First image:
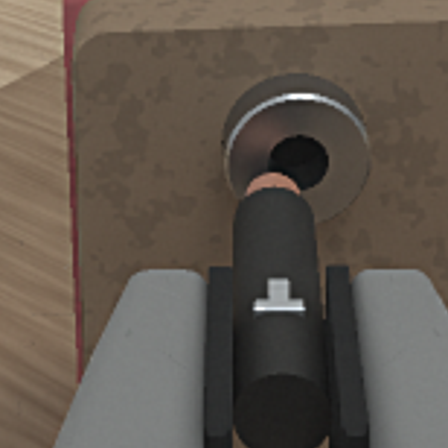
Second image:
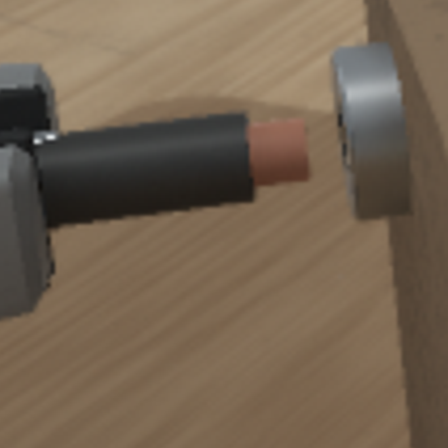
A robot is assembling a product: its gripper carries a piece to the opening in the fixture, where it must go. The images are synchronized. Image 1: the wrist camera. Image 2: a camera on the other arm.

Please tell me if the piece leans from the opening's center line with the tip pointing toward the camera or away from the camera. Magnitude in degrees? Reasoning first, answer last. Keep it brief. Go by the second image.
If it were straight, the piece would be seen about 88° from end-on
It's seen about 91° from end-on
Its back end leans 91 - 88 = 3° away from the camera, so its tip points toward the camera
=> toward, 3°
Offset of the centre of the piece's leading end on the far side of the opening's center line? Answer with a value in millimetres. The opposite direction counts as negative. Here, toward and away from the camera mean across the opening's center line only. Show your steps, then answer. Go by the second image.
The second image: tip at (307, 148), opening at (342, 135)
The first image: tip at (272, 196), opening at (298, 163)
Let g be the gap along the axis, d the offset away from the second image's camera, and s the offset downward in the second image
s ≈ 0.7 mm
In the second image it looks 3.3 mm out along the axis: 1.0 g + 0.05 d = 3.3
In the first image it looks -3.4 mm across the axis (right is positive): -0.98 d + 0.22 s = -3.4
Solving: g = 3.1 mm, d = 3.6 mm
=> 3.6
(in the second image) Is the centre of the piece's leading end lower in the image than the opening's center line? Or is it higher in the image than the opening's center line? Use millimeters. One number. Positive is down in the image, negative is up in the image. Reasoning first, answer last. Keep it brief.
Tip at (307, 148), opening at (342, 135)
Gap along the axis ≈ 3.1 mm
Pushed straight in, it lands at (341, 143)
Its miss has a component of 7.7 px down in the image
Scale that way ≈ 10.88 px/mm
Offset = 7.7 / 10.88 = 0.7 mm
=> 0.7
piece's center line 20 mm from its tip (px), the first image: (277, 313)
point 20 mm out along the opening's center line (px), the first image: (319, 272)
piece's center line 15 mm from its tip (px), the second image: (137, 170)
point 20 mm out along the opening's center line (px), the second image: (111, 170)
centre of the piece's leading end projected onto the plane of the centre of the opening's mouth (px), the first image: (270, 181)
